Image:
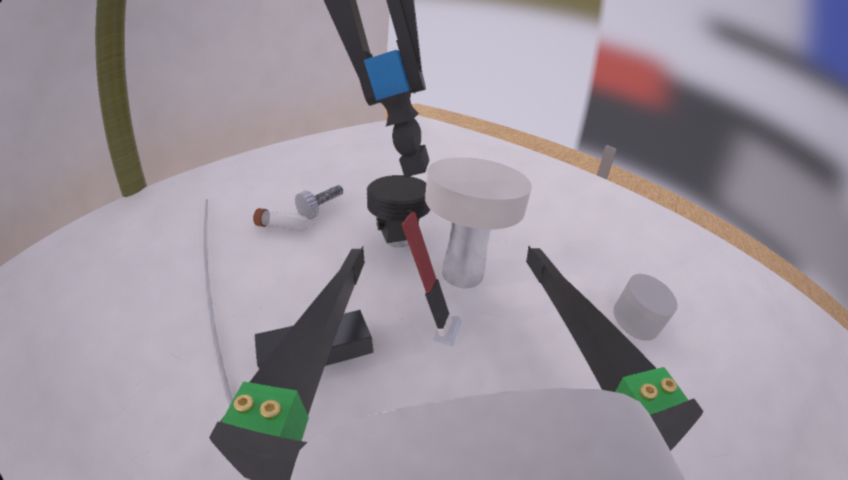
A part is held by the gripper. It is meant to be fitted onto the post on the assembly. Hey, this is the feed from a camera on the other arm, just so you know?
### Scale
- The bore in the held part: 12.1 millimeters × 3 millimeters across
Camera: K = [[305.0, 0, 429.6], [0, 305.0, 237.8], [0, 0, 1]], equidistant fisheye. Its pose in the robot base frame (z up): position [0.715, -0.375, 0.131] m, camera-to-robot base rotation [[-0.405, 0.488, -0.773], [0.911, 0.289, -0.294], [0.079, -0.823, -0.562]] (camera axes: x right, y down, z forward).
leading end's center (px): (417,168)
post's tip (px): (408,217)
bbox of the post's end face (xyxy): [402, 211, 413, 223]
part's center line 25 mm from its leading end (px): (401,114)
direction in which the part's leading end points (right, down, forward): [0.26, 0.84, 0.47]
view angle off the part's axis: 75°
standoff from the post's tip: 16.9 mm
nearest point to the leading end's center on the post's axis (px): (396,181)
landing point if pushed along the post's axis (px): (428,203)
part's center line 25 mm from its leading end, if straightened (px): (401,114)
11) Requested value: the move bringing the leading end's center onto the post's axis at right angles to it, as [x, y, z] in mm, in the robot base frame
[13.5, -3.3, -1.7]
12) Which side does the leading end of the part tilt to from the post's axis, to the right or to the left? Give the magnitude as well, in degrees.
0°
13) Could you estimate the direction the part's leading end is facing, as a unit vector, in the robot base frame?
[-0.06, 0.34, -0.94]
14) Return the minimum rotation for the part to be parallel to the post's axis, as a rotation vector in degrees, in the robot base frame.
[1, -1, -1]
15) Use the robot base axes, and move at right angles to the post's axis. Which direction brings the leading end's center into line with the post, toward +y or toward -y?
-y
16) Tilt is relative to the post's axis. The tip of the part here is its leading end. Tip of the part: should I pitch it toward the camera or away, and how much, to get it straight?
Toward, 2°
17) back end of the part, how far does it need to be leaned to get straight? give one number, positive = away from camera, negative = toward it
+2°
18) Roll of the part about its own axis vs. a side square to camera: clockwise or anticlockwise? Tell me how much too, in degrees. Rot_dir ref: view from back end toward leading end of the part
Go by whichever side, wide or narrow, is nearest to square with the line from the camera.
12° clockwise
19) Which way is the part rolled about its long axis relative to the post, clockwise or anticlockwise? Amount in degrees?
13° anticlockwise
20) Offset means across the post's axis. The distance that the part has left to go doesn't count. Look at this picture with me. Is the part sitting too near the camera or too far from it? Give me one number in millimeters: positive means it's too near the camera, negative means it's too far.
-9.4 mm
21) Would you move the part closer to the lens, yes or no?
Yes
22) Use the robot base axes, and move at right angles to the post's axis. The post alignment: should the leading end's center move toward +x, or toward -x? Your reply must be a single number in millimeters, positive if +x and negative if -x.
13.5
